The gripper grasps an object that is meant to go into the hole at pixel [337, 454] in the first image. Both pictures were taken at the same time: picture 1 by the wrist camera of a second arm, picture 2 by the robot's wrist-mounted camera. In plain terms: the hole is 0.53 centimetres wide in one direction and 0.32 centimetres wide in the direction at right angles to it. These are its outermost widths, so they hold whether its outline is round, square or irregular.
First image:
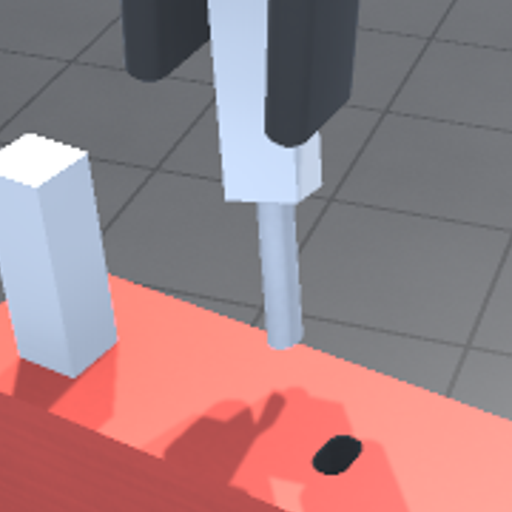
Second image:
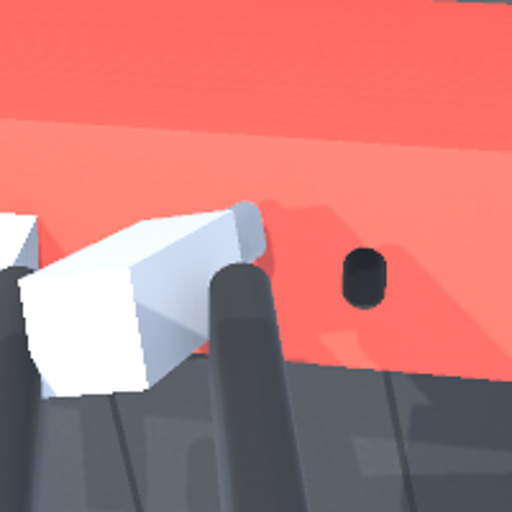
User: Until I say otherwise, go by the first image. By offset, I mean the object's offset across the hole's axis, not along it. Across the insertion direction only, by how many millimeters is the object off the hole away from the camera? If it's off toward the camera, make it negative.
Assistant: +10.3 mm
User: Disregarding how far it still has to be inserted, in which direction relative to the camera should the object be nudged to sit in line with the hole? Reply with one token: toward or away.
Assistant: toward
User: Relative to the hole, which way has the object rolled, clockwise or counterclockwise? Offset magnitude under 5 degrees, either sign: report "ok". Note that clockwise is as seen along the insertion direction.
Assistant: Counterclockwise
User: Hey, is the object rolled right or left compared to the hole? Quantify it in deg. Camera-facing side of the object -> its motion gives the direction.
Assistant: Right, 14 degrees
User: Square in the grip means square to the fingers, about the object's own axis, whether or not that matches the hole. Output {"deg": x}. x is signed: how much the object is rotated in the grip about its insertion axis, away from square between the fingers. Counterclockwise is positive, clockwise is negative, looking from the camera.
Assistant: {"deg": 9}
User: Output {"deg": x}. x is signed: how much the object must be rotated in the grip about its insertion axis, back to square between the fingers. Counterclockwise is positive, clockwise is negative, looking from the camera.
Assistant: {"deg": -9}
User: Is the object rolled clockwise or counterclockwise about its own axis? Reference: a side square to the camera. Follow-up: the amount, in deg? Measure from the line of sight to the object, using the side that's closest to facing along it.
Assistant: Clockwise, 21 degrees
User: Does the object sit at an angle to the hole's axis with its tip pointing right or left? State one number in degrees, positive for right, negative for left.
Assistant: 1
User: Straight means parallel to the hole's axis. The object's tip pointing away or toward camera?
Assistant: toward
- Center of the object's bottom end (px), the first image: (285,341)
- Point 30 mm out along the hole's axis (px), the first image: (328,169)
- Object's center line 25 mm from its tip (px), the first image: (265,71)
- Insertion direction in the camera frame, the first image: [-0.03, 0.76, 0.65]
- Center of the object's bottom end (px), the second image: (248,229)
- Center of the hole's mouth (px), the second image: (364,278)
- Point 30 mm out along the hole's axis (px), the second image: (360,498)
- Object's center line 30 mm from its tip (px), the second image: (117,311)
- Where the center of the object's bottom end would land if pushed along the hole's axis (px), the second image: (254,201)
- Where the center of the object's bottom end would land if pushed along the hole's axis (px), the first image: (288,384)
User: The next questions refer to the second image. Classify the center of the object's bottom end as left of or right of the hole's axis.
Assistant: Left
